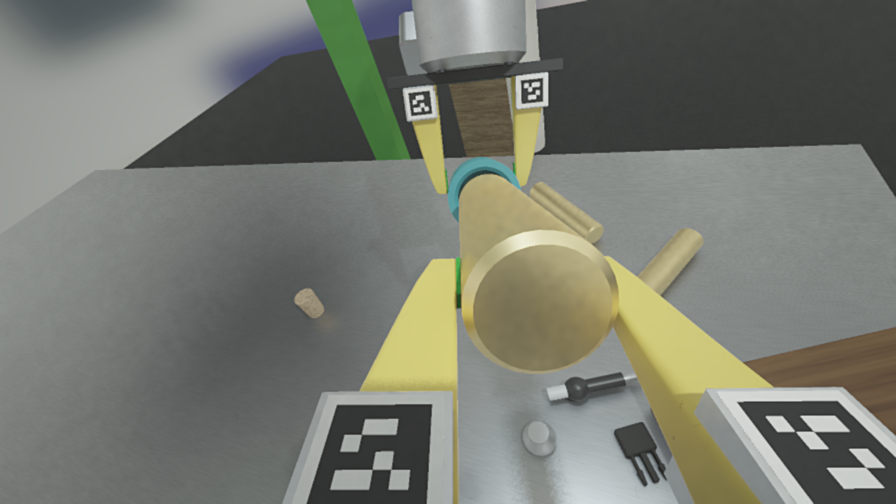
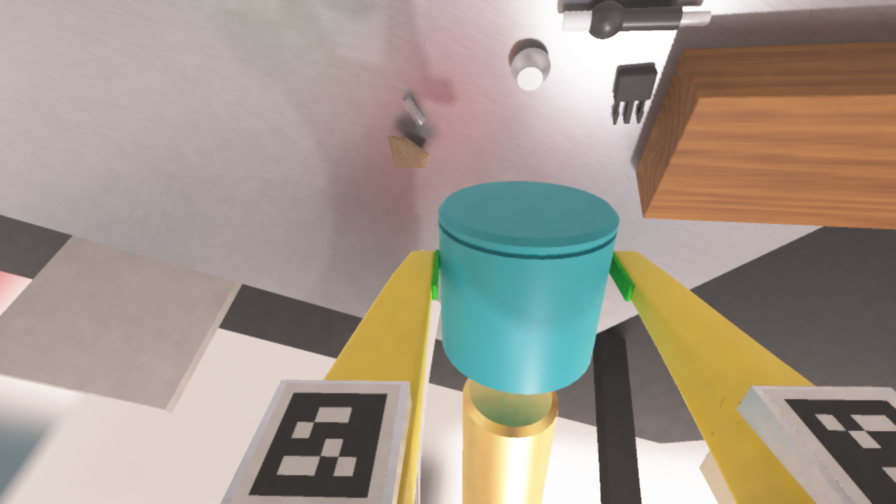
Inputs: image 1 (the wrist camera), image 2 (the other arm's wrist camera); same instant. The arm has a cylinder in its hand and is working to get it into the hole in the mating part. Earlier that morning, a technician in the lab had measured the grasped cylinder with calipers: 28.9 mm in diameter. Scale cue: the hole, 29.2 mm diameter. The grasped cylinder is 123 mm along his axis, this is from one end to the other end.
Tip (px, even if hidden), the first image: (487, 203)
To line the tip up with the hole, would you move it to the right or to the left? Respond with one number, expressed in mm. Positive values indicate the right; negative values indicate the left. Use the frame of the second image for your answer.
0.0
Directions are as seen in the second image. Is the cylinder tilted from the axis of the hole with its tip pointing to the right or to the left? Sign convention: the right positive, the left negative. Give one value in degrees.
0
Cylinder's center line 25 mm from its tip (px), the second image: (505, 445)
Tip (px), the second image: (510, 391)
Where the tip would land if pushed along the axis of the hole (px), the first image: (484, 197)
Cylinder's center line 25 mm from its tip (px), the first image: (492, 212)
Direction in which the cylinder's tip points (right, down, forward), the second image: [-0.01, -0.89, -0.45]
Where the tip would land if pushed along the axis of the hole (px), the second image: (514, 336)
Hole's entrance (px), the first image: (484, 197)
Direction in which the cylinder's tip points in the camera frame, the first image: [0.02, -0.28, 0.96]
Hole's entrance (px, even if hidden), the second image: (514, 336)
